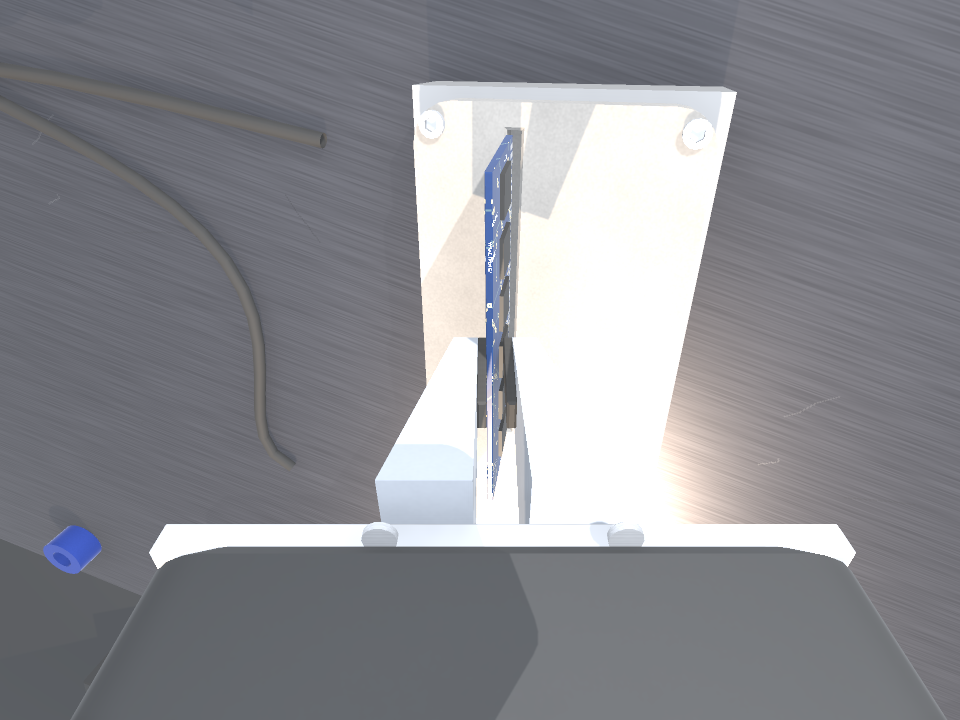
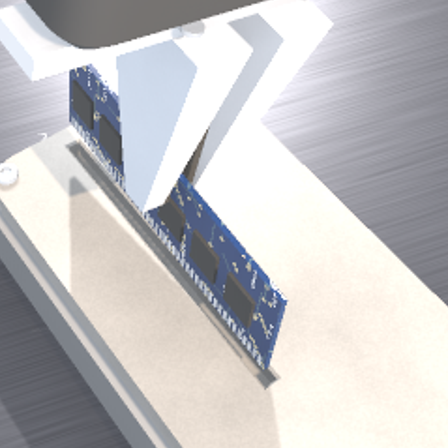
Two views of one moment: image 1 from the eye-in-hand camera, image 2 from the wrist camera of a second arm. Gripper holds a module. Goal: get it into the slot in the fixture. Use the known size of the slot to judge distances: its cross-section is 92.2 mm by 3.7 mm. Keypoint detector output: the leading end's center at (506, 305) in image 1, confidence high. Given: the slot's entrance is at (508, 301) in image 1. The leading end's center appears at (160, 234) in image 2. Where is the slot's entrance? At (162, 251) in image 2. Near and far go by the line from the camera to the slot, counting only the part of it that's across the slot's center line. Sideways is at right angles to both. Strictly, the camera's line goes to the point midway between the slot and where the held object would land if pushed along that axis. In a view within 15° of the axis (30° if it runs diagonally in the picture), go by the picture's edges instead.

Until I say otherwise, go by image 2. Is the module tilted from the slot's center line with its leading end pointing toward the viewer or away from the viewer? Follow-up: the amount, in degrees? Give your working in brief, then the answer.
If it were straight, the module would be seen about 36° from end-on
It's seen about 34° from end-on
Its back end leans 36 - 34 = 2° toward the viewer, so its leading end points away from the viewer
Answer: 2° away
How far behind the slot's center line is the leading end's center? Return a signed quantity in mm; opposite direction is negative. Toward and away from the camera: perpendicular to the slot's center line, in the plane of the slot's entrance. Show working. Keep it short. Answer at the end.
Image 2: leading end at (160, 234), slot at (162, 251)
Image 1: leading end at (506, 305), slot at (508, 301)
Let g be the gap along the axis, d the offset away from image 2's camera, and s the offset to the right in image 2
s ≈ -0.2 mm
In image 2 it looks 4.4 mm out along the axis: 0.57 g + 0.82 d = 4.4
In image 1 it looks 1.1 mm out along the axis: 0.43 g - 0.89 d + 0.14 s = 1.1
Solving: g = 5.6 mm, d = 1.5 mm
Answer: 1.5
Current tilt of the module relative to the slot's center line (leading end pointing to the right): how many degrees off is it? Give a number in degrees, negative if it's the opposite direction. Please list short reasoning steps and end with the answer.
Leading end at (160, 234)
10 mm back along its center line: (163, 212)
If it were straight, that would be at (159, 210)
The difference has a component of 3.8 px to the right
At about 3.93 px/mm, that's 3.8 / 3.93 = 1.0 mm
Its back end leans asin(1.0 / 10) = 6° that way, so its leading end points to the left
Answer: -6
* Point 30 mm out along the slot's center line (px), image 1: (485, 349)
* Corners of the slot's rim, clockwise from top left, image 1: (506, 131), (521, 132), (510, 429), (499, 428)
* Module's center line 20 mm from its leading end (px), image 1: (496, 343)
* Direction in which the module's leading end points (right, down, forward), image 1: [0.16, -0.56, 0.81]
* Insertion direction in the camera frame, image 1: [0.22, -0.49, 0.84]
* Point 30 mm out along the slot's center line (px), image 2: (158, 180)
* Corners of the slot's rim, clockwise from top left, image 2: (68, 147), (79, 141), (276, 376), (264, 385)
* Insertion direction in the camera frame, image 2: [0.02, 0.71, 0.71]
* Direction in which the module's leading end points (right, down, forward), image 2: [-0.08, 0.68, 0.73]
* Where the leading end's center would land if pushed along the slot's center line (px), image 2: (161, 246)
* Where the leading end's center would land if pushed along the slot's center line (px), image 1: (510, 297)
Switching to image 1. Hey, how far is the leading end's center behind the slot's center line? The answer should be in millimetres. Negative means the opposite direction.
-1.5
